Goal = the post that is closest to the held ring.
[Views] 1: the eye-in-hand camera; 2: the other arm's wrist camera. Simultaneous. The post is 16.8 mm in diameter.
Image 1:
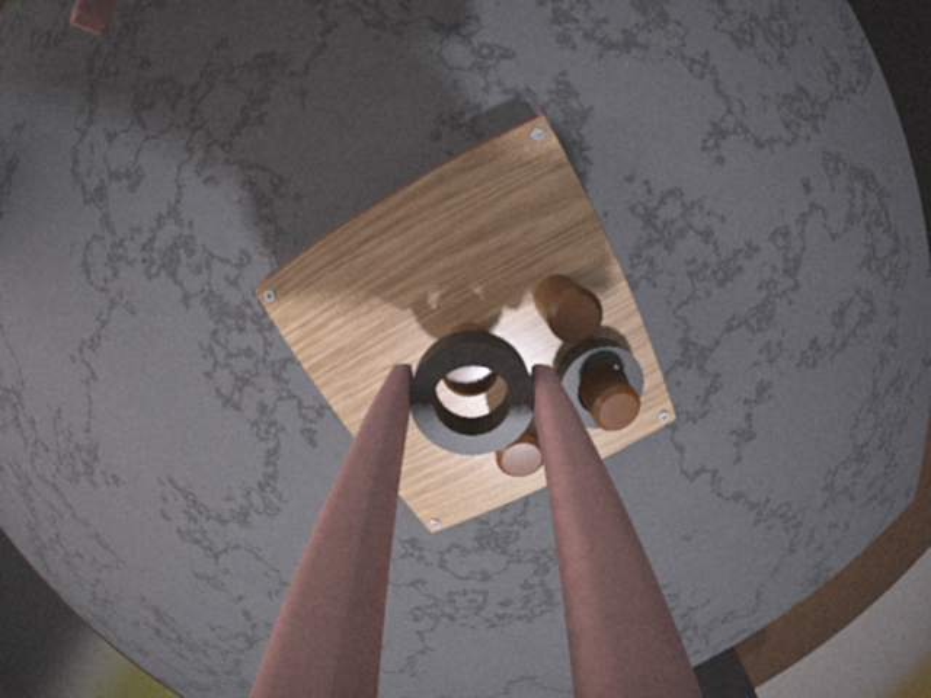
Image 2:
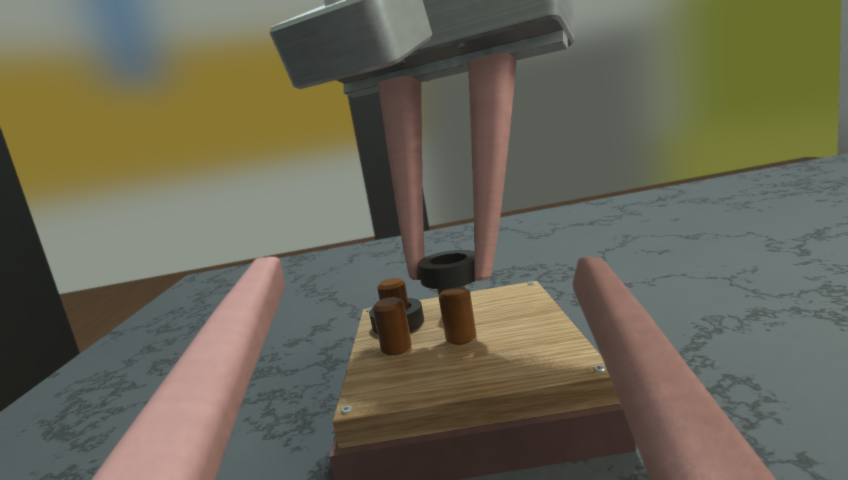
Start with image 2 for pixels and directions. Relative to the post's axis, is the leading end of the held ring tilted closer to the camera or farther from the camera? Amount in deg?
0°

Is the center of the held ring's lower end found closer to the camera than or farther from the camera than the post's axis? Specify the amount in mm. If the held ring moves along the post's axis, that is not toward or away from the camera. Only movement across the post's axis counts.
0.7 mm farther
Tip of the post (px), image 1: [469, 374]
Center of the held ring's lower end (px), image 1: [471, 385]
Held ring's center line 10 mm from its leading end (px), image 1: [472, 401]
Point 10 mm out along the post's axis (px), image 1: [469, 388]
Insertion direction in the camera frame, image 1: [0.00, -0.33, 0.94]
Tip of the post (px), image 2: [453, 290]
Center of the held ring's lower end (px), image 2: [451, 278]
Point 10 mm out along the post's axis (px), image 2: [450, 272]
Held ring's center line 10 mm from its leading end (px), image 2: [448, 260]
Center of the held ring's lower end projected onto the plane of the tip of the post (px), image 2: [453, 290]
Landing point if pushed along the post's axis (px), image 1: [471, 375]
